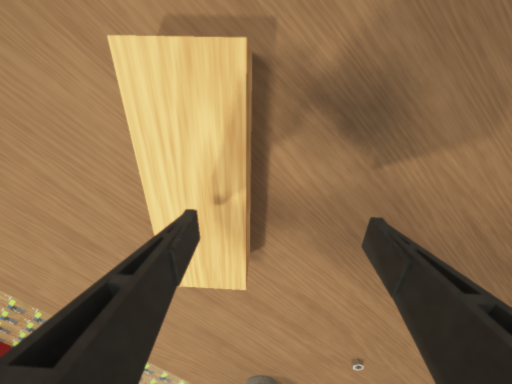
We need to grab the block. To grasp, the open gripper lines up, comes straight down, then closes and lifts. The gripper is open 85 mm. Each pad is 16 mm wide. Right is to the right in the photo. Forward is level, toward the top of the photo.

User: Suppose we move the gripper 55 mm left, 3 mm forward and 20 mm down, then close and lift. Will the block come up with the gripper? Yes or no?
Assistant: No

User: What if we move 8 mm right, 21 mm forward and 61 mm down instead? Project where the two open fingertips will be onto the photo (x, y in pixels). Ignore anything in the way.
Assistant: (230, 152) and (348, 157)
